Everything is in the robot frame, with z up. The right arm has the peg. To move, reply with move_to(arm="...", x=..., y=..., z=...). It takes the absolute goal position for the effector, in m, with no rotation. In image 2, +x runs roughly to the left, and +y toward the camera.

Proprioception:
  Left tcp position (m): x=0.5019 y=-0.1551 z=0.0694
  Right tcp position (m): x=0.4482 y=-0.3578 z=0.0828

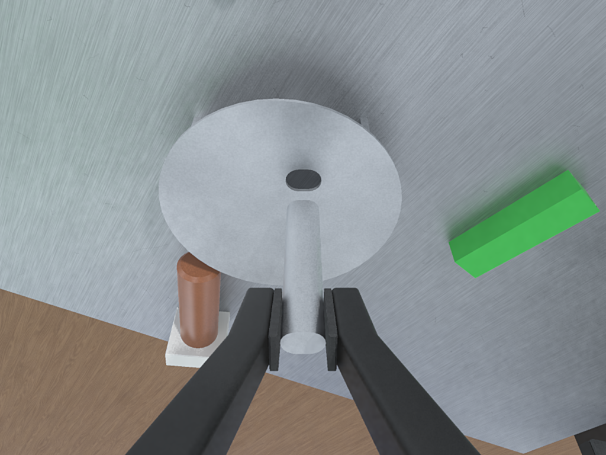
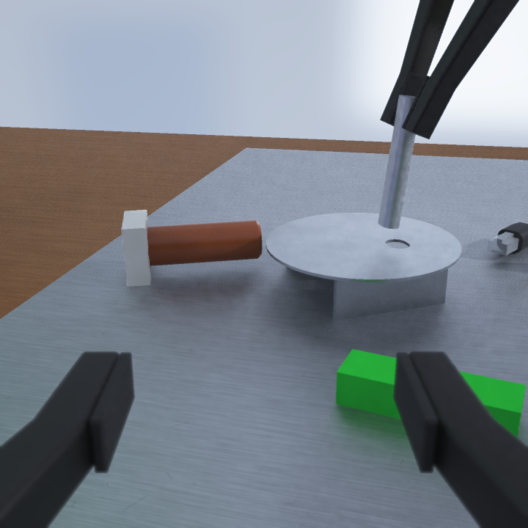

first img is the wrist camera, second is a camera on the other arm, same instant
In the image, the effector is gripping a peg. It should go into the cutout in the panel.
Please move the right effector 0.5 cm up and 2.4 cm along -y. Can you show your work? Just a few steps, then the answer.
Now at x=0.4482 y=-0.3578 z=0.0828
Move by x=0.0000 y=-0.0240 z=0.0050
x: 0.4482 + 0.0000 = 0.4482
y: -0.3578 - 0.0240 = -0.3818
z: 0.0828 + 0.0050 = 0.0878
=> move_to(arm="right", x=0.4482, y=-0.3818, z=0.0878)
